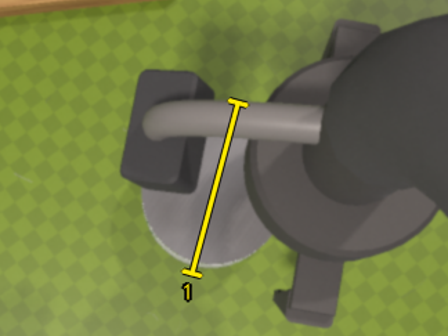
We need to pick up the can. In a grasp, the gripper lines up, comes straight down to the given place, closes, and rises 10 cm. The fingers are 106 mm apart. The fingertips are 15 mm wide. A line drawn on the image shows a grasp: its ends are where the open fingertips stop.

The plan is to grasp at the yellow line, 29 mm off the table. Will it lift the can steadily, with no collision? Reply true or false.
true
